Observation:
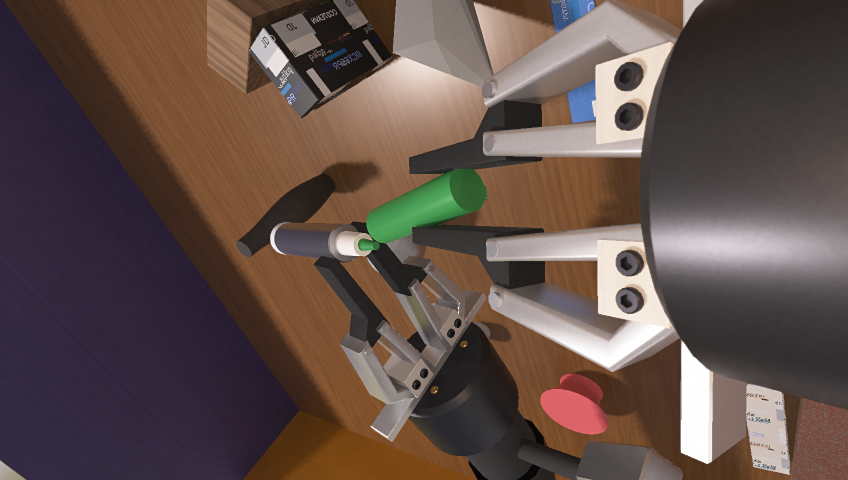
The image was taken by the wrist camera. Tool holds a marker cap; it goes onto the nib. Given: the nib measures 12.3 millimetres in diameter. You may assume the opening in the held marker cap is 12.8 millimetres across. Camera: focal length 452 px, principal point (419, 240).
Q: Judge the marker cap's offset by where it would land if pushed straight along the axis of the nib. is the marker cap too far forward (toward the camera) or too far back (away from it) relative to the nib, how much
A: too far forward, 1.1 mm
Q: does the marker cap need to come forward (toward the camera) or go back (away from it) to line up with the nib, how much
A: back, 1.1 mm
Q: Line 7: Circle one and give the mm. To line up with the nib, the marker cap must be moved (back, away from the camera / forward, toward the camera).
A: Back, away from the camera, 1.1 mm
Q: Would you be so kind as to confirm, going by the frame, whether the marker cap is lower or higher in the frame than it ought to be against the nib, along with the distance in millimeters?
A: Higher, 9.4 mm
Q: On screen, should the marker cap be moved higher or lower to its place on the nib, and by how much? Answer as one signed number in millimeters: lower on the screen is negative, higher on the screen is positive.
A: -9.4 mm
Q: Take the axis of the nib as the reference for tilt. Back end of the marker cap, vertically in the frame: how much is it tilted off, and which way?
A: 13°, up
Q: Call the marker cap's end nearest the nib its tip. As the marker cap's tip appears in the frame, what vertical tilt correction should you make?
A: Tip tilted up
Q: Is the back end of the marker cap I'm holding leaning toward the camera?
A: Yes.
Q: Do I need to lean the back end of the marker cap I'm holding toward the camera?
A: No.
